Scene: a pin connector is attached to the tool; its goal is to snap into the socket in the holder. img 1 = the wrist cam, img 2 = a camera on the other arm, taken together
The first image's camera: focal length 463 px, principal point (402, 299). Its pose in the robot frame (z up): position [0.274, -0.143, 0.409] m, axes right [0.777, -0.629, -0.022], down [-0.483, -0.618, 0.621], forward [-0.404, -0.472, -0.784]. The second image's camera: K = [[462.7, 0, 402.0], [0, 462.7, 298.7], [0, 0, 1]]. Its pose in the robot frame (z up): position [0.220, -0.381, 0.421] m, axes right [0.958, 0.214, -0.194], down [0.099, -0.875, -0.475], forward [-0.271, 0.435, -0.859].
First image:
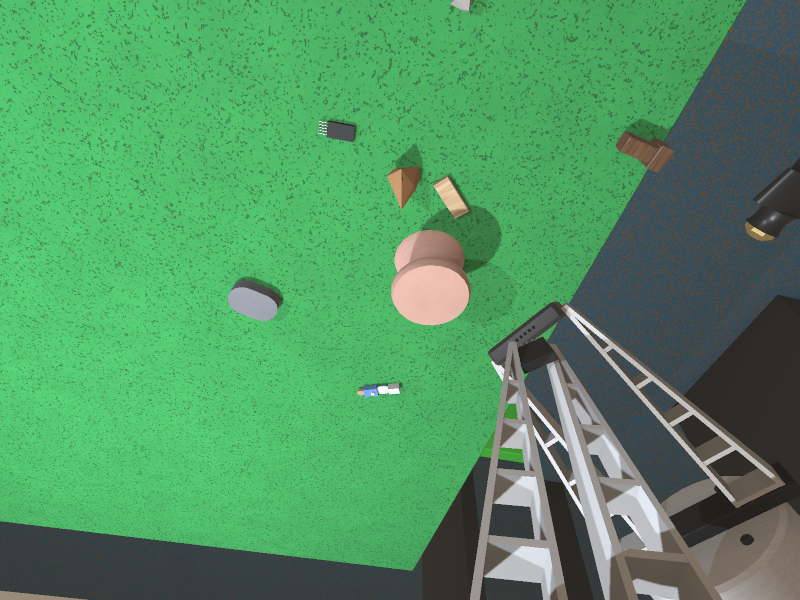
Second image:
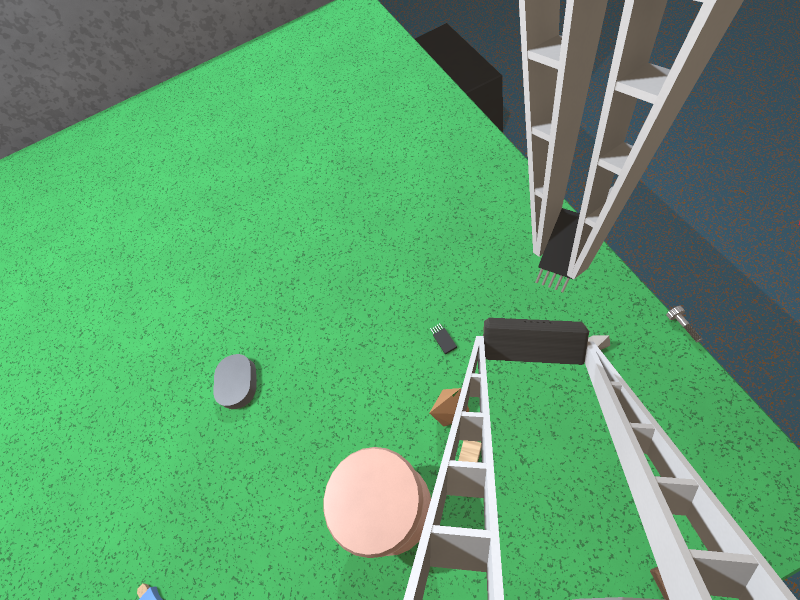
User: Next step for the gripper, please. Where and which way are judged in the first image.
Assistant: Tilt the pin connector's tail end 19.7° to the left and 6.4° toward the top of the picture, pivoting on its leading end. Turn it 14.8° anticlockwise, as seen from its tail end. Shift the pin connector 4.0 mm to the left and 1.9 mm toward the top of the picture. Then push it straight in.
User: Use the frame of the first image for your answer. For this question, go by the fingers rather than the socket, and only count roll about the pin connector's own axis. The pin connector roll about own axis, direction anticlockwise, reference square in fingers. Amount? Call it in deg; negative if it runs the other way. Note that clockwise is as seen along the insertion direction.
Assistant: +28.8
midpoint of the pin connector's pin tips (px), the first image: (526, 342)
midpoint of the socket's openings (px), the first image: (525, 333)
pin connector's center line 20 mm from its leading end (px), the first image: (534, 354)
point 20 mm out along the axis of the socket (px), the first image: (515, 338)
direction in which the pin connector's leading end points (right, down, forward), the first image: [0.11, -0.15, 0.98]
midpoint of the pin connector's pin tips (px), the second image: (549, 287)
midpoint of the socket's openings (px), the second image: (538, 322)
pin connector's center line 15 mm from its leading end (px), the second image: (563, 254)
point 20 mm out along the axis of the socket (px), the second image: (543, 275)
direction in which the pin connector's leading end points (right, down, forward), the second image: [-0.15, 0.77, 0.62]
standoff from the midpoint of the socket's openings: 16.5 mm
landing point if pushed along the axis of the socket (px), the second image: (544, 326)
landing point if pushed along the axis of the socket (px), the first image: (533, 338)
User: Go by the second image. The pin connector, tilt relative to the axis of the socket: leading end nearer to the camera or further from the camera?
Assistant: further
